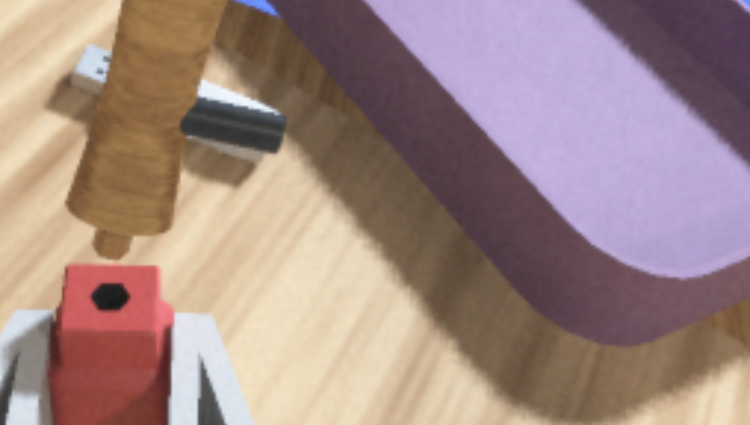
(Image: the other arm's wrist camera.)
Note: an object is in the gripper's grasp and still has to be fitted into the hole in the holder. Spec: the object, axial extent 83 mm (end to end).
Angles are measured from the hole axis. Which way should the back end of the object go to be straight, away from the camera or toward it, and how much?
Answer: Toward the camera, 8.3 degrees.
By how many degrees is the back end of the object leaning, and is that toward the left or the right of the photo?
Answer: 13.0°, toward the right.
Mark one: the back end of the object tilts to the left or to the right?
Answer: right
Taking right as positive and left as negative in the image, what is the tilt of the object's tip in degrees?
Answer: -13.0°
